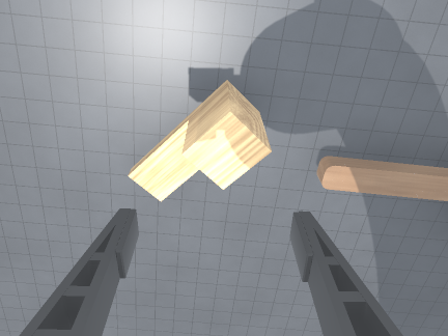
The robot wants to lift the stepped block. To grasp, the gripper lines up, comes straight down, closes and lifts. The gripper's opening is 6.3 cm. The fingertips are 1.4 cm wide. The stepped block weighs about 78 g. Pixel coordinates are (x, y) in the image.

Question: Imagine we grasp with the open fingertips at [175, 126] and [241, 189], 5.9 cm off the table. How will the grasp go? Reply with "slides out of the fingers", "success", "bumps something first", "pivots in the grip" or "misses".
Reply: success
